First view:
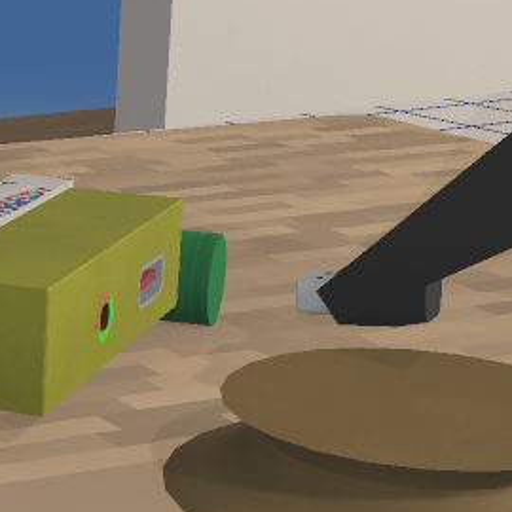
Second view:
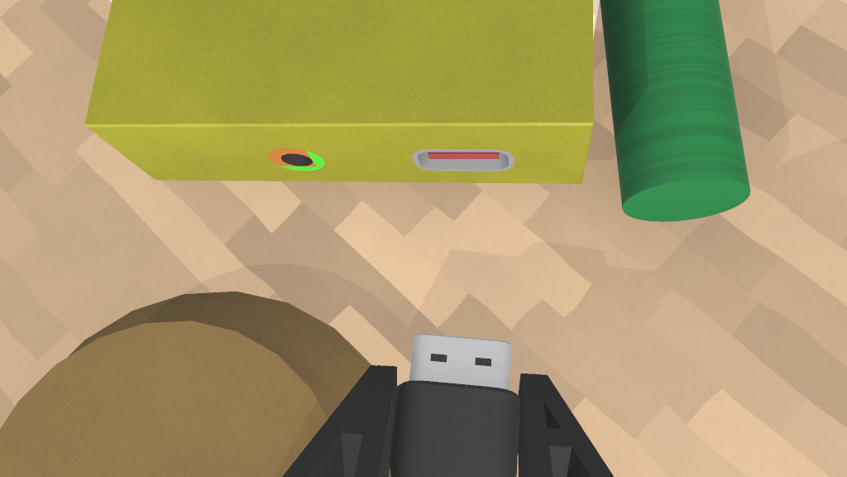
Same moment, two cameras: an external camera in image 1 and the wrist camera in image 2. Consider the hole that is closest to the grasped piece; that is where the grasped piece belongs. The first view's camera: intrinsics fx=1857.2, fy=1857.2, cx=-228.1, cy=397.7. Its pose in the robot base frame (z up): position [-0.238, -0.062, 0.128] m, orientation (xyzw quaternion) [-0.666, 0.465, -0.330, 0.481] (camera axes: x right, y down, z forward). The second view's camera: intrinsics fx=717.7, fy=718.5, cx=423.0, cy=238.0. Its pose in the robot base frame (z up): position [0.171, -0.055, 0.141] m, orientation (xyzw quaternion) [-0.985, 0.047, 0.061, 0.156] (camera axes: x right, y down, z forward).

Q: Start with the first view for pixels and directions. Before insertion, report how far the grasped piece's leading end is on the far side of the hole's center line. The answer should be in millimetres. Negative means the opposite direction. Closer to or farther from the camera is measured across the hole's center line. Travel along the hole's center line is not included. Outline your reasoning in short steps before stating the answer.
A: The first view: leading end at (305, 292), hole at (150, 281)
The second view: leading end at (462, 342), hole at (463, 160)
Let g be the gap along the axis, d the offset away from the first view's camera, and s the offset downward in the first view
s ≈ -1.6 mm
In the first view it looks 32.7 mm out along the axis: 0.96 g + 0.27 d = 32.7
In the second view it looks 1.4 mm across the axis (right is positive): 0.99 d - 0.16 s = 1.4
Solving: g = 33.7 mm, d = 1.2 mm
Answer: 1.2

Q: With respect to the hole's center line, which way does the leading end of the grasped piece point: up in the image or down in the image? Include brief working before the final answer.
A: Leading end at (305, 292)
20 mm back along its center line: (402, 294)
If it were straight, that would be at (402, 303)
The difference has a component of 9.3 px up in the image
At about 4.79 px/mm, that's 9.3 / 4.79 = 1.9 mm
Its rear end leans asin(1.9 / 20) = 5° that way, so its leading end points down in the image
Answer: Down

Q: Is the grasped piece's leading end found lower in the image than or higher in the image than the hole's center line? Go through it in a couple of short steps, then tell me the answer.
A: Leading end at (305, 292), hole at (150, 281)
Gap along the axis ≈ 33.7 mm
Pushed straight in, it lands at (153, 274)
Its miss has a component of 7.2 px up in the image
Scale that way ≈ 4.51 px/mm
Offset = 7.2 / 4.51 = 1.6 mm
Answer: Higher

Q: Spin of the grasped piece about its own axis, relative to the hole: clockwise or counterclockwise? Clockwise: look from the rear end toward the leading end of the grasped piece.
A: Clockwise

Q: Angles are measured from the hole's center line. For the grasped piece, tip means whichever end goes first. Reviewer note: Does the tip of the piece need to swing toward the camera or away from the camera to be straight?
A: The tip needs to swing 3° toward the camera.

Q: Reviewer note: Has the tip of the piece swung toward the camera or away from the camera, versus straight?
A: The tip has swung 3° away from the camera.
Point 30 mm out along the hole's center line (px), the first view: (286, 297)
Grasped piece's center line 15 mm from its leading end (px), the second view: (455, 434)
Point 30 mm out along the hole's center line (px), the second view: (455, 322)
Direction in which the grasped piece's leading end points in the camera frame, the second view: [0.10, -0.92, 0.39]
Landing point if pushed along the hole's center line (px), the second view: (471, 157)
